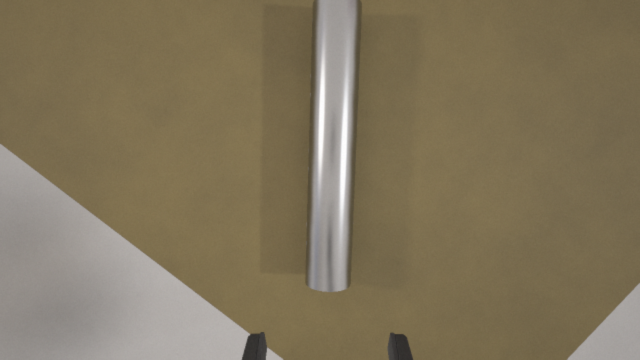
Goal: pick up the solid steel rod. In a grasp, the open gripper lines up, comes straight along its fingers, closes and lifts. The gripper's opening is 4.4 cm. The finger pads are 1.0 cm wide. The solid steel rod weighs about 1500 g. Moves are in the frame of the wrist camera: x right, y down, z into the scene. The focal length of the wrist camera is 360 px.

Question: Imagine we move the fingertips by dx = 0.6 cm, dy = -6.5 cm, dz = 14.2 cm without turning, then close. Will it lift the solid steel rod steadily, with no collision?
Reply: No.

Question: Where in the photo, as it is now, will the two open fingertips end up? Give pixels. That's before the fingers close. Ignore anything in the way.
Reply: (302, 169) and (360, 169)

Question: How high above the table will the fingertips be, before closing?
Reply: 1.0 cm
